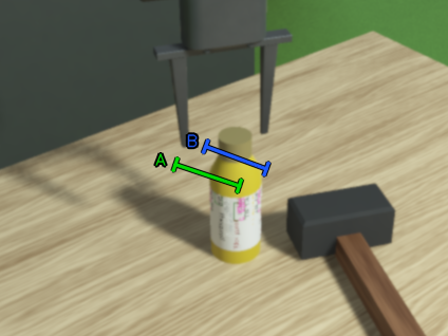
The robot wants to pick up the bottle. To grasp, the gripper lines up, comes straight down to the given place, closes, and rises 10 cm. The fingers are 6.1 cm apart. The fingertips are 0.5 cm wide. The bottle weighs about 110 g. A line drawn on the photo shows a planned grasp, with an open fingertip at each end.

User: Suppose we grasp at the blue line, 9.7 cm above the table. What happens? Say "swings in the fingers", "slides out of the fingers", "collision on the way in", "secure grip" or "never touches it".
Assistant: secure grip
